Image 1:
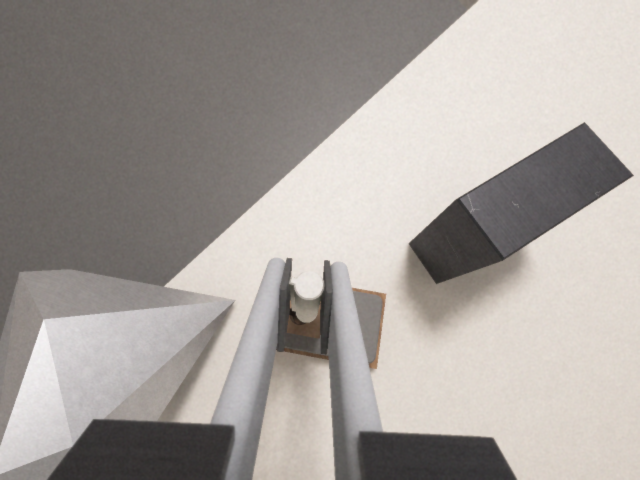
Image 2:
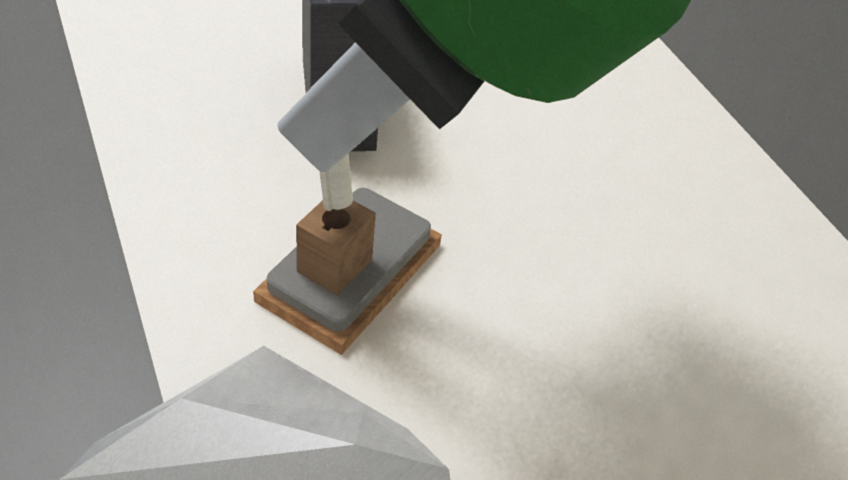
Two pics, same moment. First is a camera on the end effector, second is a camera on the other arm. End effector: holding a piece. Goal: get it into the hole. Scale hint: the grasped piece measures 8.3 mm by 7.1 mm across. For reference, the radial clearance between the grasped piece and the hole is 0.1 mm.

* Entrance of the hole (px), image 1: (300, 313)
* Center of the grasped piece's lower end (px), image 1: (306, 311)
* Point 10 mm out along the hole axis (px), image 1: (298, 312)
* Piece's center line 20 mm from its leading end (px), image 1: (308, 297)
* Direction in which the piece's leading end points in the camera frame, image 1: [-0.06, 0.40, 0.91]
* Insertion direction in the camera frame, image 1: [0.00, 0.27, 0.96]
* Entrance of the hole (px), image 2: (336, 218)
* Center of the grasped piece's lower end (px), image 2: (339, 201)
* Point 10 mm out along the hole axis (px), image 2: (337, 190)
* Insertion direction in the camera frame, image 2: [-0.09, 0.67, 0.74]
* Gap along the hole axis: 3.8 mm
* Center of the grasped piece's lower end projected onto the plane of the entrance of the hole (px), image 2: (338, 211)
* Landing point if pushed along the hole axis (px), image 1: (307, 312)

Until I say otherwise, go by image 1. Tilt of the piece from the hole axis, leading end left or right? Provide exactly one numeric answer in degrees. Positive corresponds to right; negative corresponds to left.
-3.1

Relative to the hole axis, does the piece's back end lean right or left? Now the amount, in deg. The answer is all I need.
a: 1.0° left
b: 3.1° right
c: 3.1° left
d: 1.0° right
b

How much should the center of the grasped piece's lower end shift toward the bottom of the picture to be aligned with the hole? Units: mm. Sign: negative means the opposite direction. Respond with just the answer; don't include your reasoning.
+0.5

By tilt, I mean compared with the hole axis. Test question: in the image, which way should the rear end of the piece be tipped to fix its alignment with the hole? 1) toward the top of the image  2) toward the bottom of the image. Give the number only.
2
